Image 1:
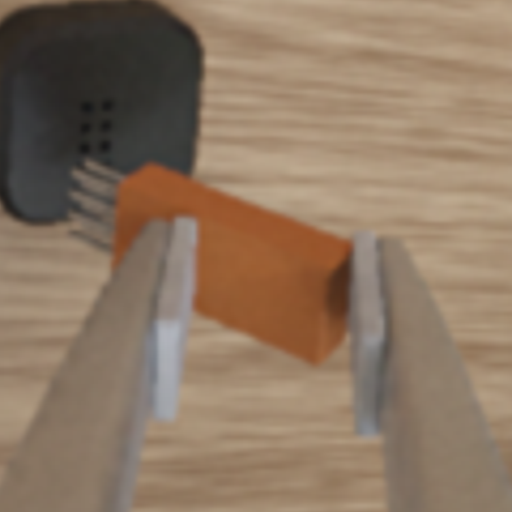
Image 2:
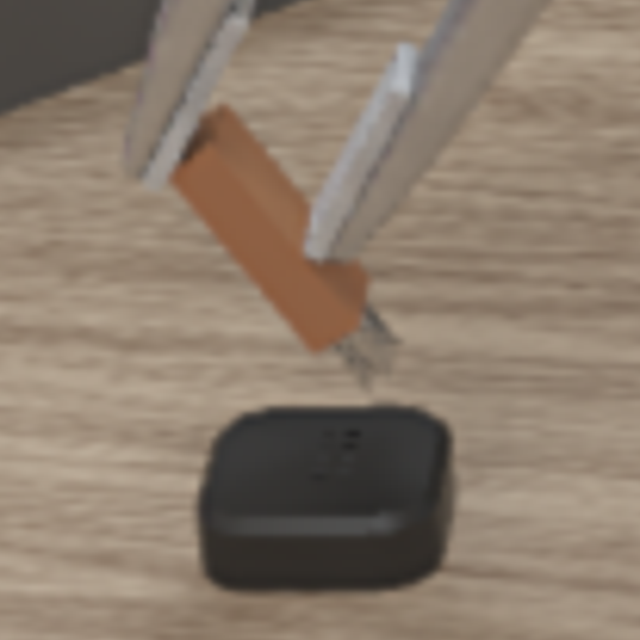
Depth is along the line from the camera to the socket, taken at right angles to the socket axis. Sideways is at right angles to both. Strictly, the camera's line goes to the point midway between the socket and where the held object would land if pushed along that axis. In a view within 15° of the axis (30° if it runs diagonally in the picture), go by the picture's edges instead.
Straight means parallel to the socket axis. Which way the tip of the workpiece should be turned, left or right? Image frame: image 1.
It should be turned to the right.

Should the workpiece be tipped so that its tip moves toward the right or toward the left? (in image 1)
Its tip should move toward the right.

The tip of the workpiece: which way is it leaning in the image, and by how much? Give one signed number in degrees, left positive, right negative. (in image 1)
23°

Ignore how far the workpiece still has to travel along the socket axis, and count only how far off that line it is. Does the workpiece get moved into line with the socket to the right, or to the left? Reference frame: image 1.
right

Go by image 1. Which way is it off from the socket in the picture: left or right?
Left

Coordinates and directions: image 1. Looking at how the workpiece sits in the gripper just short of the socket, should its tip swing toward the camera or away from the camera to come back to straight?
Its tip should swing 25° away from the camera.
